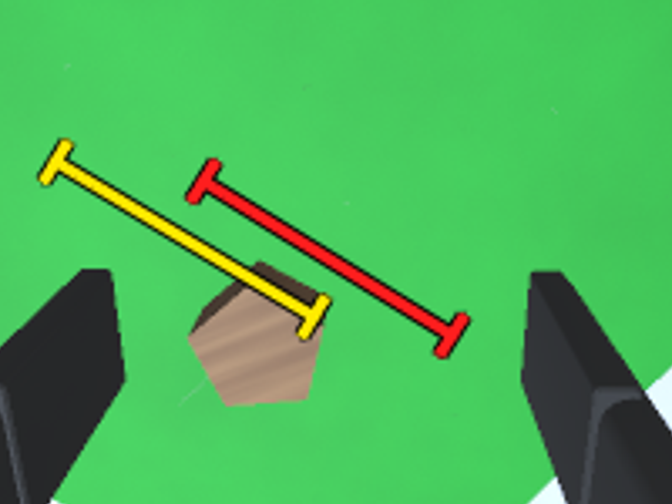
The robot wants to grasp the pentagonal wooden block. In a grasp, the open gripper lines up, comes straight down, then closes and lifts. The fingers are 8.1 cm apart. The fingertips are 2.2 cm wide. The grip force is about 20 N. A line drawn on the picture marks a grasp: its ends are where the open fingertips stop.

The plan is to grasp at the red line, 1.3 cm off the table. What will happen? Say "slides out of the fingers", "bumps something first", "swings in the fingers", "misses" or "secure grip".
misses
